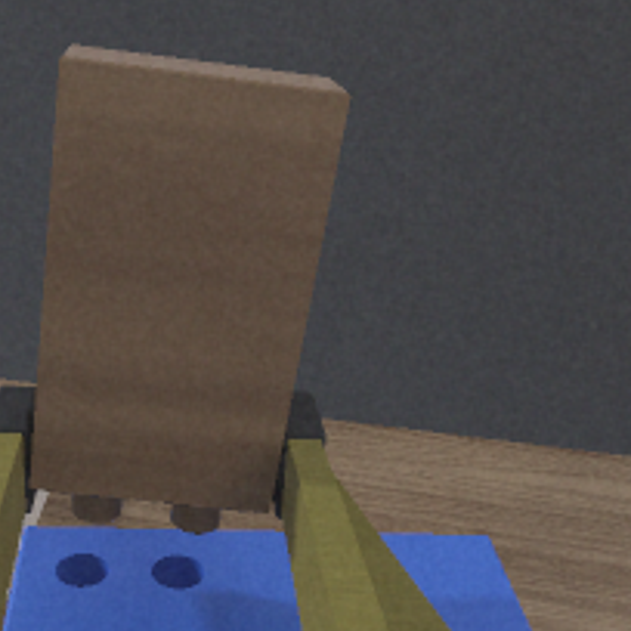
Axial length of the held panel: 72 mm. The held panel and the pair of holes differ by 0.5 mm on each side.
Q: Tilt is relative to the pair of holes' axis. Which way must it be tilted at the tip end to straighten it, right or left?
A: right
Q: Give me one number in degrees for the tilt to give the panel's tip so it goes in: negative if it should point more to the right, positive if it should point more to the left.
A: -6°
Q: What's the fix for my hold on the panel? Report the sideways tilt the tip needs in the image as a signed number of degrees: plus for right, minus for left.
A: 6°
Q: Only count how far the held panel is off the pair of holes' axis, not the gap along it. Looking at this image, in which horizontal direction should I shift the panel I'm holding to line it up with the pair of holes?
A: To the left.
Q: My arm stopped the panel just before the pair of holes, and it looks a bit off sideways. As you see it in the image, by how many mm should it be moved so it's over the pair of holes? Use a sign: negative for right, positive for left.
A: +2 mm
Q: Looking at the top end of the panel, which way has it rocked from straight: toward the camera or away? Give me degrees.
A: Away from the camera, 5°
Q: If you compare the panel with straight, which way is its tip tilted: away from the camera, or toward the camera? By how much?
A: Toward the camera, 5 degrees
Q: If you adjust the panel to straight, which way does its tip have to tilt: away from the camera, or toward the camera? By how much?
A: Away from the camera, 5 degrees
